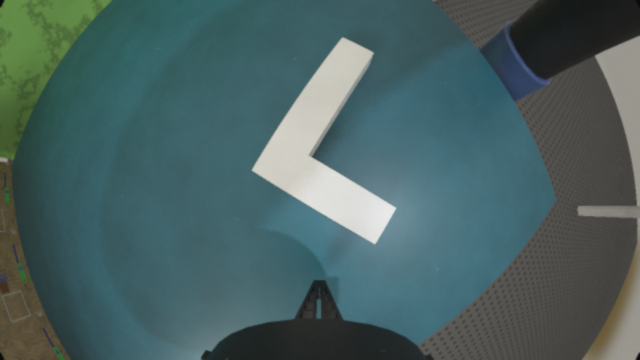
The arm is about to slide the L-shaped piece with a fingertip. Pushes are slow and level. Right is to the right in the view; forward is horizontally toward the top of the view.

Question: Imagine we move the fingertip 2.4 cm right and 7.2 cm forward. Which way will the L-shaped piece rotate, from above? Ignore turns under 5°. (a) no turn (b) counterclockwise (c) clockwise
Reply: b

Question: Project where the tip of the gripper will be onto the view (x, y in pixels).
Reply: (354, 181)

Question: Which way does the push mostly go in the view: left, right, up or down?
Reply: up

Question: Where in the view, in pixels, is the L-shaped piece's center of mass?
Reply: (325, 139)
